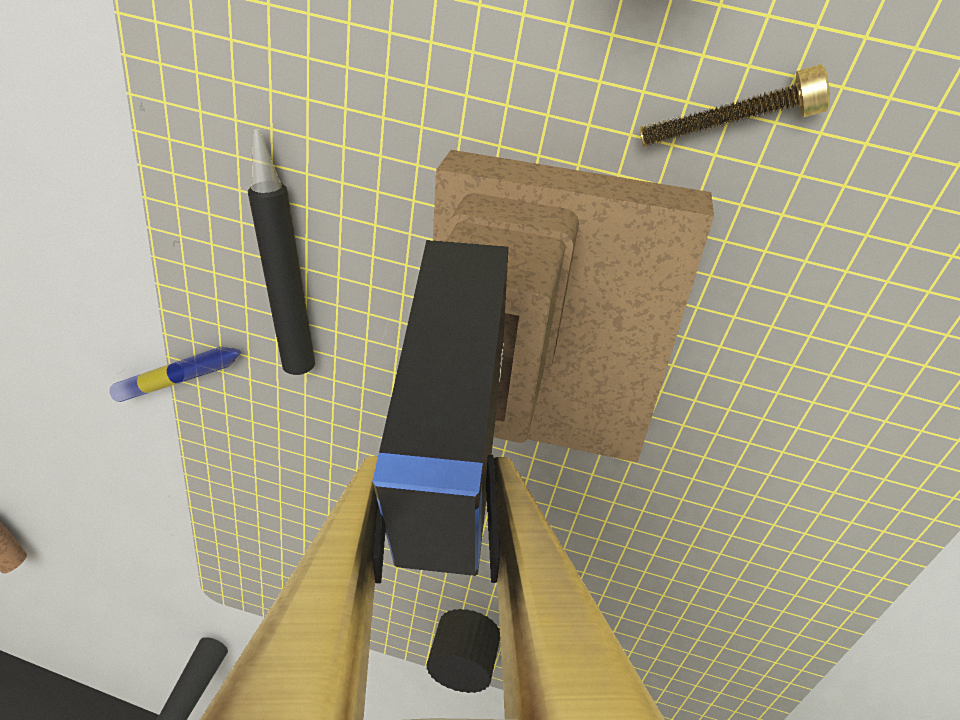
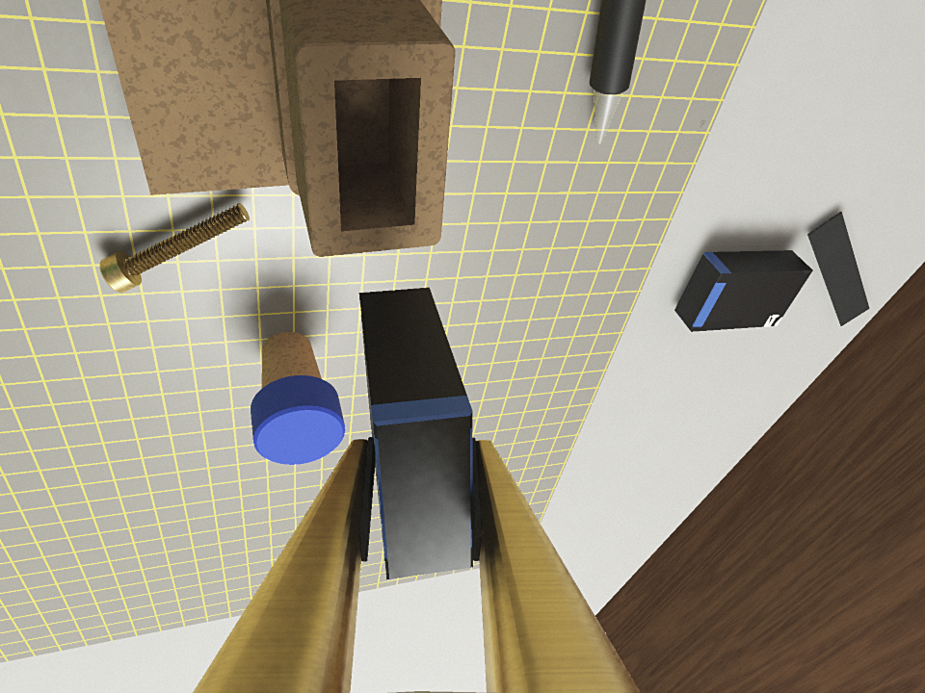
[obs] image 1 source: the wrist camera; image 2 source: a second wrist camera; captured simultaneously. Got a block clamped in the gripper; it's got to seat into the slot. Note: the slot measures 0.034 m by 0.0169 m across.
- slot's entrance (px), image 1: (478, 365)
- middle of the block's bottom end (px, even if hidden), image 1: (468, 301)
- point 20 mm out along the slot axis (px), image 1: (459, 416)
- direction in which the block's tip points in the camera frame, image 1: [0.11, -0.80, 0.60]
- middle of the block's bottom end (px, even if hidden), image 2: (398, 355)
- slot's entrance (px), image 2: (378, 159)
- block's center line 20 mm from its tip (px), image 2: (408, 404)
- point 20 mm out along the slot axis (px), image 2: (399, 211)
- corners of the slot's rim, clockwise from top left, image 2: (334, 80), (421, 77), (414, 224), (341, 231)
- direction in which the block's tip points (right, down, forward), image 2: [-0.18, -0.46, 0.87]
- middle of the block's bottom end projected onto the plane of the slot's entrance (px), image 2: (376, 287)
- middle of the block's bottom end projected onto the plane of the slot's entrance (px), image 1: (493, 245)

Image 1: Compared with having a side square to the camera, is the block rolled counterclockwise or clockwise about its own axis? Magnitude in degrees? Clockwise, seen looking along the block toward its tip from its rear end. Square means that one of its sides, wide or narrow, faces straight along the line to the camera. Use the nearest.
6.4° counterclockwise

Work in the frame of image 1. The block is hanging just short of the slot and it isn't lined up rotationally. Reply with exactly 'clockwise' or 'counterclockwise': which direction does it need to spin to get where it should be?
clockwise

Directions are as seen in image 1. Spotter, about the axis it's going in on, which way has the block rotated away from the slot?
Counterclockwise

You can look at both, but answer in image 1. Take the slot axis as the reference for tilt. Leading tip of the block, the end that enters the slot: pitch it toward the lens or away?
Away

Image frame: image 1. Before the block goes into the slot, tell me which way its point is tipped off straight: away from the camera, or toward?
Toward

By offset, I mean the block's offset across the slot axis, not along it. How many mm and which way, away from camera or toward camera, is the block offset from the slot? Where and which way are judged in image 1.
33.2 mm toward the camera.

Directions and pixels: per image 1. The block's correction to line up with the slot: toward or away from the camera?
Away

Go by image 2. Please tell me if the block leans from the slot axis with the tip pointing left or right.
right

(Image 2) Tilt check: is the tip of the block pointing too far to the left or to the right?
right
